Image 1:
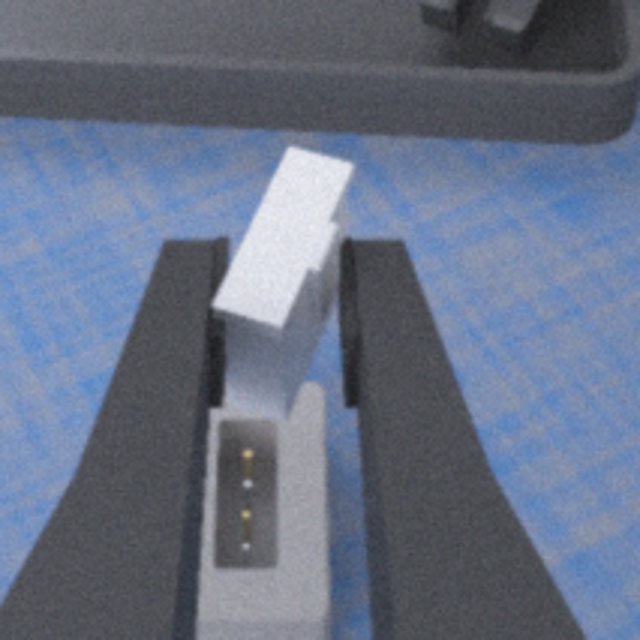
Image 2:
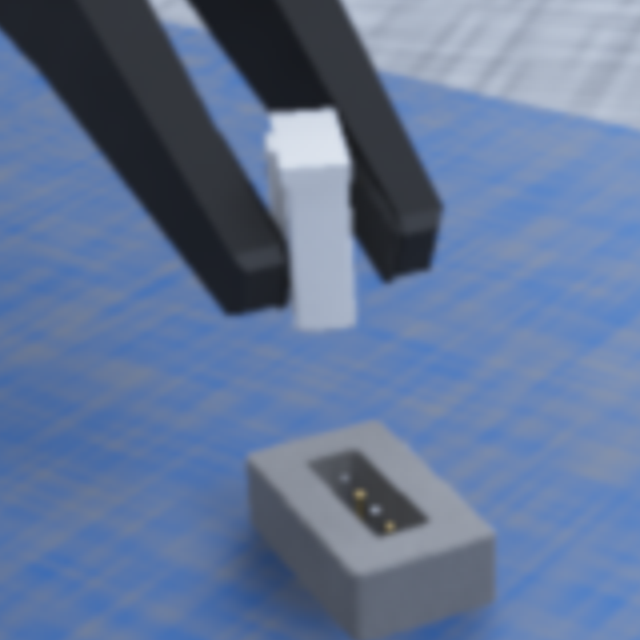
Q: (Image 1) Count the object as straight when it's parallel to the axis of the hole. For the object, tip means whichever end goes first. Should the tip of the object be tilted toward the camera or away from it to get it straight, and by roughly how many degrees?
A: Toward the camera, 6°

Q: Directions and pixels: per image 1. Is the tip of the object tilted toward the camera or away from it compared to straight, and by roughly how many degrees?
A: Away from the camera, 6°

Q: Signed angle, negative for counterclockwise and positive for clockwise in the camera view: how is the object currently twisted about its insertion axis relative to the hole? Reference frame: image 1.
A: 21°

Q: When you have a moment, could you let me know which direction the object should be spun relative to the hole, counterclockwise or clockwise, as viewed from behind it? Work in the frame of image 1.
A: Counterclockwise

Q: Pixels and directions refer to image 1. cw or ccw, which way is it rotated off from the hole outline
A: cw

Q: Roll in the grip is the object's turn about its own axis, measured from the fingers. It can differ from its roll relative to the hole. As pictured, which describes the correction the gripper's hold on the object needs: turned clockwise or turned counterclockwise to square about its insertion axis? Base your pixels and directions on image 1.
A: It needs to be turned counterclockwise.

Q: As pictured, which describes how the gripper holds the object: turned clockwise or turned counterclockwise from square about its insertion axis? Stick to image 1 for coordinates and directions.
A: It's held turned clockwise from square.

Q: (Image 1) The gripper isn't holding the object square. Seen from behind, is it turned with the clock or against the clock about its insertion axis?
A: It's turned with the clock.

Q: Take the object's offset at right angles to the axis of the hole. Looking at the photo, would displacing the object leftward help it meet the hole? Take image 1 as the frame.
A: Yes

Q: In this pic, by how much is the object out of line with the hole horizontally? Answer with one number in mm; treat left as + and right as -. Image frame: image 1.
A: -5.0 mm
